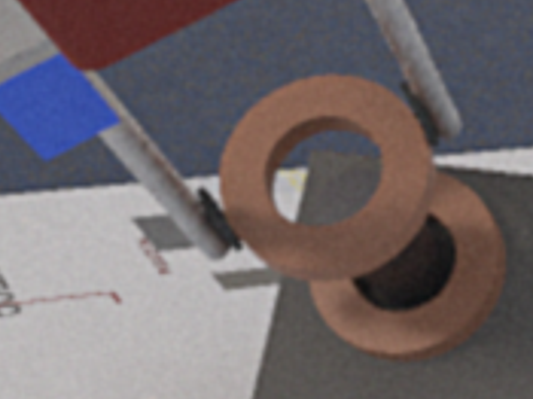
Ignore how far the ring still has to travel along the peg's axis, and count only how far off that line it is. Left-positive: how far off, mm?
6 mm
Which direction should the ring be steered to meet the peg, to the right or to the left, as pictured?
It should be steered to the right.
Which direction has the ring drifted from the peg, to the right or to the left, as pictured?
It has drifted to the left.
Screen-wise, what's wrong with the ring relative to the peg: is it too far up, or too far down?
It's too far up on the screen.
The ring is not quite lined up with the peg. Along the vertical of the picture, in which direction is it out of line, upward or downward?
Upward
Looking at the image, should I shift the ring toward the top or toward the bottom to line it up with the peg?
Shift it toward the bottom of the image.
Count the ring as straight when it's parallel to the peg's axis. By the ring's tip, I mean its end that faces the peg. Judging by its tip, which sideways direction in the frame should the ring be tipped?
Right
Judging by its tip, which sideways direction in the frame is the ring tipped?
Left
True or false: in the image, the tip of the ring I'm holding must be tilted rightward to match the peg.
True
